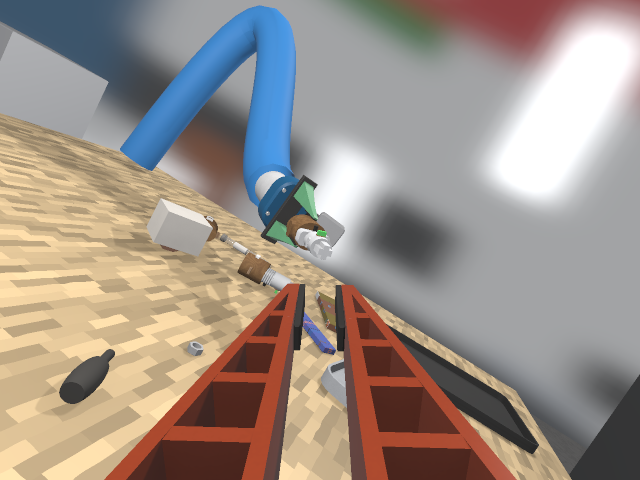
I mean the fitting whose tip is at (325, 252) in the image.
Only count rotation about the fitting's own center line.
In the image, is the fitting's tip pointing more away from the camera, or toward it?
toward

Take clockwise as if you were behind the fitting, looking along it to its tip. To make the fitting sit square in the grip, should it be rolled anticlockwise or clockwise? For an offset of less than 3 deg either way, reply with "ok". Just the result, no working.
anticlockwise

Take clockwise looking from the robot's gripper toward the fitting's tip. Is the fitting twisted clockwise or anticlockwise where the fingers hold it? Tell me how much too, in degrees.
17 deg clockwise

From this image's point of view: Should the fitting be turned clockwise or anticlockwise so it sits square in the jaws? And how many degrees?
17 deg clockwise
